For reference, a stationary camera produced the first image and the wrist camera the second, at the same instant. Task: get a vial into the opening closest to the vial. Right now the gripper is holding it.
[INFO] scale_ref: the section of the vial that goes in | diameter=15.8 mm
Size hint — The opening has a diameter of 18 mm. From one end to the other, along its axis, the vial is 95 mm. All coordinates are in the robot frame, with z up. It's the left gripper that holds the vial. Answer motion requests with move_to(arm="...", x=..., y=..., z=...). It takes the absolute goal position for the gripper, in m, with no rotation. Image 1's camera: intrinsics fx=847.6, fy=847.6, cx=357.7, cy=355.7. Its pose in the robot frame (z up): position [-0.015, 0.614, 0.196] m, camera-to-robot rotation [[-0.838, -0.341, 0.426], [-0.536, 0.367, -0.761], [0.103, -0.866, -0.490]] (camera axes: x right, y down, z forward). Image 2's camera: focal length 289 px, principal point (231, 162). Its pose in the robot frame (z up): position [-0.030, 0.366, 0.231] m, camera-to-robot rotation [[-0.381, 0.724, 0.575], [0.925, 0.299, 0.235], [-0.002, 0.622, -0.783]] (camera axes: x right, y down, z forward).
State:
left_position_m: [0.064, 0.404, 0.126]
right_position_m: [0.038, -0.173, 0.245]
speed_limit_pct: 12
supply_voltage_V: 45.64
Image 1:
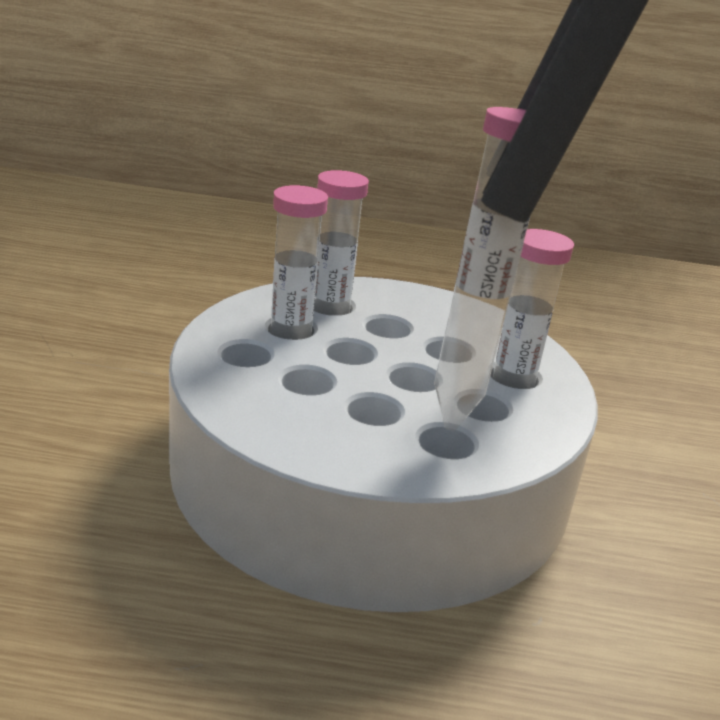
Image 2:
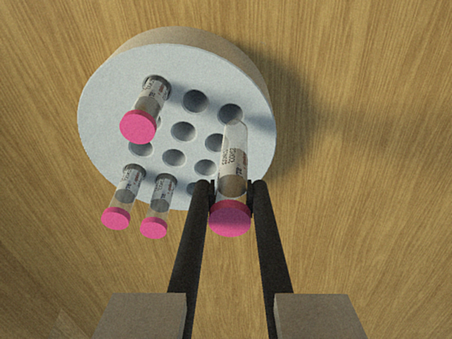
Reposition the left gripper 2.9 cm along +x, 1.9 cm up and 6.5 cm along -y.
move_to(arm="left", x=0.093, y=0.339, z=0.145)
